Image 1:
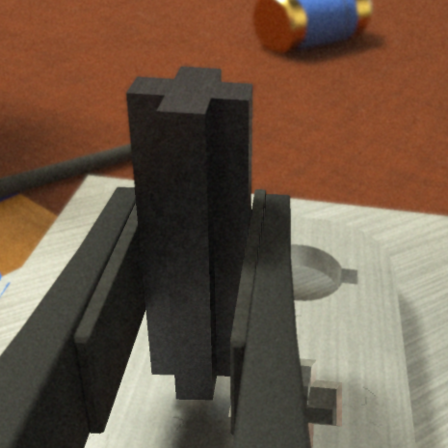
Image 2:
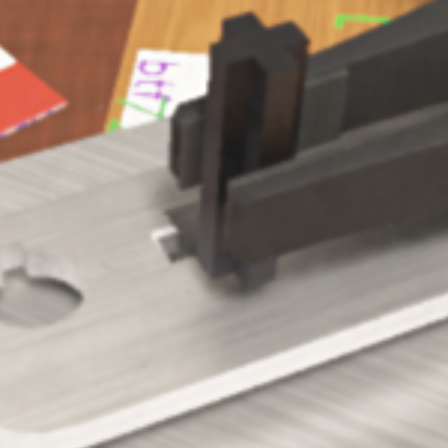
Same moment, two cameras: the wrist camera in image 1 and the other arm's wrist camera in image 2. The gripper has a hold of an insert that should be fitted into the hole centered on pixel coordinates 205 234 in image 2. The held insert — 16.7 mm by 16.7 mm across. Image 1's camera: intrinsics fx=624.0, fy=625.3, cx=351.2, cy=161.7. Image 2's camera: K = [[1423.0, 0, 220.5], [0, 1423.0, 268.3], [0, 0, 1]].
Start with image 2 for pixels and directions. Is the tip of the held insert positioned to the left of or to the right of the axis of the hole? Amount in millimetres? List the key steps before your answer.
Leading end at (240, 257), hole at (205, 234)
Gap along the axis ≈ 7.4 mm
Pushed straight in, it lands at (239, 283)
Its miss has a component of 36.0 px right
Scale that way ≈ 4.83 px/mm
Offset = 36.0 / 4.83 = 7.5 mm
So: right, 7.5 mm
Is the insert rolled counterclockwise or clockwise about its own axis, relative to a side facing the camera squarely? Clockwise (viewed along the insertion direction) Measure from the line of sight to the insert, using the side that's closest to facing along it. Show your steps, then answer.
Across its leading end, its midline runs from (203, 270) to (276, 244)
Square to the camera, that would run from (199, 253) to (282, 261)
So it's rolled about 32° counterclockwise
So: counterclockwise
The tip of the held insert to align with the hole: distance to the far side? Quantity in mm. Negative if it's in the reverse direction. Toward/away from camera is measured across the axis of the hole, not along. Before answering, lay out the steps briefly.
Image 2: leading end at (240, 257), hole at (205, 234)
Image 1: leading end at (202, 362), hole at (287, 398)
Let g be the gap along the axis, d the offset away from image 2's camera, and s the offset to the right in image 2
s ≈ 7.4 mm
In image 2 it looks -4.6 mm out along the axis: 0.74 g + 0.68 d - 0.01 s = -4.6
In image 1 it looks 4.4 mm out along the axis: 0.66 g - 0.32 d - 0.68 s = 4.4
Solving: g = 7.2 mm, d = -14.5 mm
So: 14.5
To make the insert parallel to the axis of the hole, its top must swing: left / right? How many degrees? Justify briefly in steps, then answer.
Leading end at (240, 257)
50 mm back along its center line: (258, 59)
If it were straight, that would be at (248, 50)
The difference has a component of 9.7 px right
At about 5.73 px/mm, that's 9.7 / 5.73 = 1.7 mm
Its top leans asin(1.7 / 50) = 2° that way, so its leading end points left
So: left, 2 degrees
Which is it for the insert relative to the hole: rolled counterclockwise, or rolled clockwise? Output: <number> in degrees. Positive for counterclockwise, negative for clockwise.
2
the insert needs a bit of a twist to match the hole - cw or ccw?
cw
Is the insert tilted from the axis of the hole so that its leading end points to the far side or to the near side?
far side
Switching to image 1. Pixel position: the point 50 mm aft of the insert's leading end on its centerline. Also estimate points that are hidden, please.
(192, 112)
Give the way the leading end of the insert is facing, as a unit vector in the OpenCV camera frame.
[-0.09, 0.87, 0.48]
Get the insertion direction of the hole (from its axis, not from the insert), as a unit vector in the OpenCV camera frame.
[-0.14, 0.87, 0.47]
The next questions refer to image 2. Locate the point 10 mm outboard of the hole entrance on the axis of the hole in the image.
(205, 198)
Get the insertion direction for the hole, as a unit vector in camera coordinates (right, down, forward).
[-0.02, 0.72, 0.70]
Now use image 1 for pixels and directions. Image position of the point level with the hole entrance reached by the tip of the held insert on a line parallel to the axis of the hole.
(200, 390)
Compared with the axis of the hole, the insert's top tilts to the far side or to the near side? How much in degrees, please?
0 degrees
